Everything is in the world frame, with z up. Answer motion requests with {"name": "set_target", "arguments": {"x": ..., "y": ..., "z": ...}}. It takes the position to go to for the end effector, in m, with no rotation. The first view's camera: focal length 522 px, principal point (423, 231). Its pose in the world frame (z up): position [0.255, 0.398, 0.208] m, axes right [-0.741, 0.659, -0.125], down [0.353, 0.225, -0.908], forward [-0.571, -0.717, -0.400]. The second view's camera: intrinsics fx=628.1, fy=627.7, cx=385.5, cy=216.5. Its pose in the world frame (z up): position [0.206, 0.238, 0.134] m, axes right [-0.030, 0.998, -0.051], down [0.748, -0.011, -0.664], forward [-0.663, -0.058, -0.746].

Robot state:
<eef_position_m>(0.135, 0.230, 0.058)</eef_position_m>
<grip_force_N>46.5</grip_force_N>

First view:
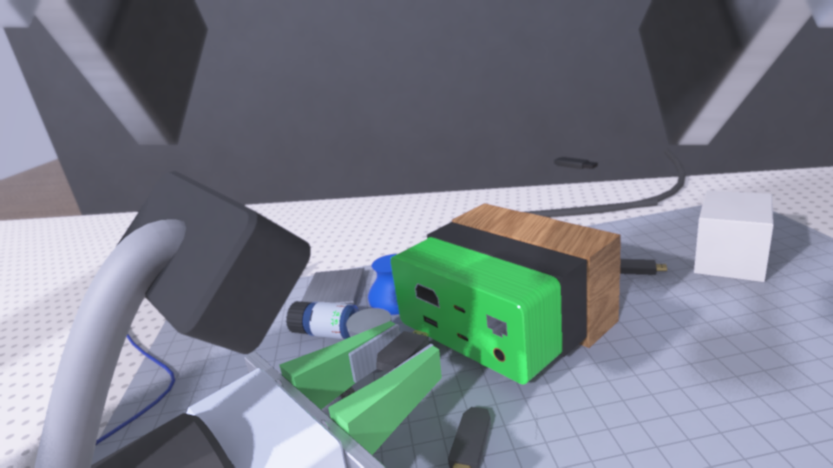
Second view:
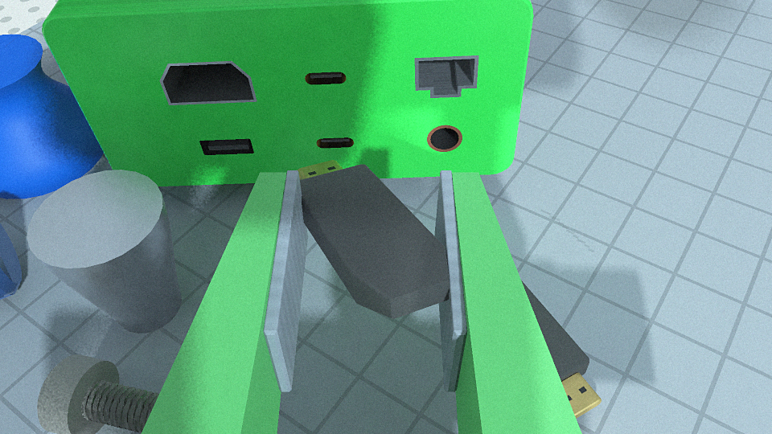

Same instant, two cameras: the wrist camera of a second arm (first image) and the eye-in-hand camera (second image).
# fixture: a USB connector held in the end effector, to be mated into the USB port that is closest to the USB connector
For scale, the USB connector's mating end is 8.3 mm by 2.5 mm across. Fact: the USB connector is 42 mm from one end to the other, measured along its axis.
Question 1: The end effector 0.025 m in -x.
{"name": "set_target", "arguments": {"x": 0.110, "y": 0.230, "z": 0.058}}
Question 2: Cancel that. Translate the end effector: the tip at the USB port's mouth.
{"name": "set_target", "arguments": {"x": 0.106, "y": 0.229, "z": 0.057}}
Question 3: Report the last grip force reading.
46.5 N
